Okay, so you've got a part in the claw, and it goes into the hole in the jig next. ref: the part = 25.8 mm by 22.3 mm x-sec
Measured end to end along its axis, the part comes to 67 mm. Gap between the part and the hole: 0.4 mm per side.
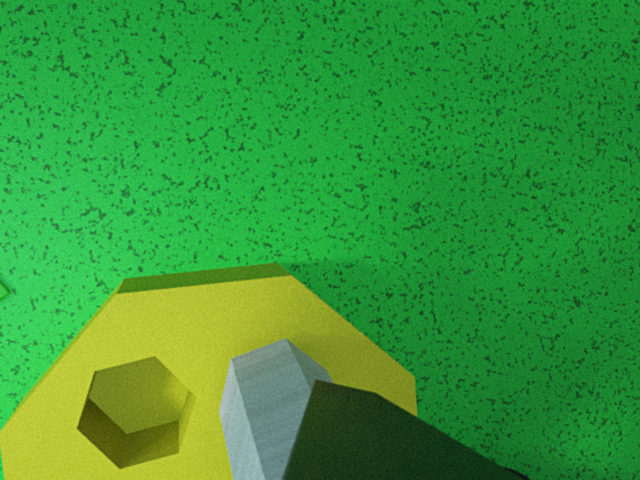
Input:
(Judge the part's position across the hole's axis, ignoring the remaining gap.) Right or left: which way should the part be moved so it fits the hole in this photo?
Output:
left
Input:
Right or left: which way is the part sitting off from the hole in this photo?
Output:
right
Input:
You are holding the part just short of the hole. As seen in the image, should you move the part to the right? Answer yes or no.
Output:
No
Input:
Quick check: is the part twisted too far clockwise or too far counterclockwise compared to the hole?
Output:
counterclockwise
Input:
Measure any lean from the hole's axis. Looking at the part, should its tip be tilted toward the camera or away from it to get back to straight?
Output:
away
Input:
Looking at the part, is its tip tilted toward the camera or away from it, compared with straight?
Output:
toward
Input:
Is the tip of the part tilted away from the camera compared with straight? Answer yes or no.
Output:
no
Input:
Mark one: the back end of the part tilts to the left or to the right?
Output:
right
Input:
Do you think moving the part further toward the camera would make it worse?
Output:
Yes
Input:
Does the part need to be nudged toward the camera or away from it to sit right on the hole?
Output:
Away from it
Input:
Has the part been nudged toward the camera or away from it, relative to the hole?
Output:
Toward it
